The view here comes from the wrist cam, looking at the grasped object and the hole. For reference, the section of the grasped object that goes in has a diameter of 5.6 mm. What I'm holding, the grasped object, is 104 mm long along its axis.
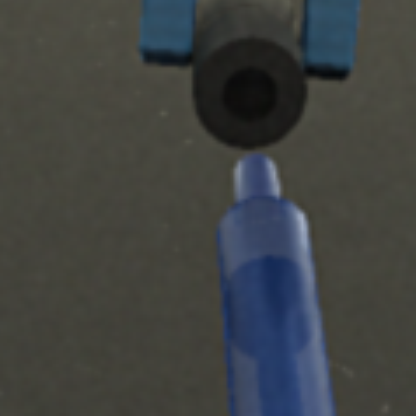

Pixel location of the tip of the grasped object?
(255, 170)
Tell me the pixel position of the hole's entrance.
(250, 95)
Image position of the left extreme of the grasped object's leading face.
(236, 172)
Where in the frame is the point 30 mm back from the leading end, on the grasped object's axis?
(273, 336)
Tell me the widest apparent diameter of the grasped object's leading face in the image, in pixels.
38 px
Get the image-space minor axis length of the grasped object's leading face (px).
33 px
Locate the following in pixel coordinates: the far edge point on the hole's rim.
(252, 122)
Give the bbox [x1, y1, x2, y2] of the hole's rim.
[222, 67, 278, 122]
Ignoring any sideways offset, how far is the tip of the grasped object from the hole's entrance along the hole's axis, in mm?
14.0 mm
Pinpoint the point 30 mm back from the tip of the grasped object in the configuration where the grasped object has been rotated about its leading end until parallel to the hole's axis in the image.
(266, 303)
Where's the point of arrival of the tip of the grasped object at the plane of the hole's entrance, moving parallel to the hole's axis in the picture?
(251, 121)
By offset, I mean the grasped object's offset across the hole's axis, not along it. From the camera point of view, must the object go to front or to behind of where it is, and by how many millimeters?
To front, 3.3 mm
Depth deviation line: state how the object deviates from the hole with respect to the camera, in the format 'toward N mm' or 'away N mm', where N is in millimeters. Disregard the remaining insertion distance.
away 3.3 mm
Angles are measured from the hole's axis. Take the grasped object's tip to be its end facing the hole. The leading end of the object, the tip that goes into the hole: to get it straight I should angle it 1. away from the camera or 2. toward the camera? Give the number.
1
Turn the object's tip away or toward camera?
away
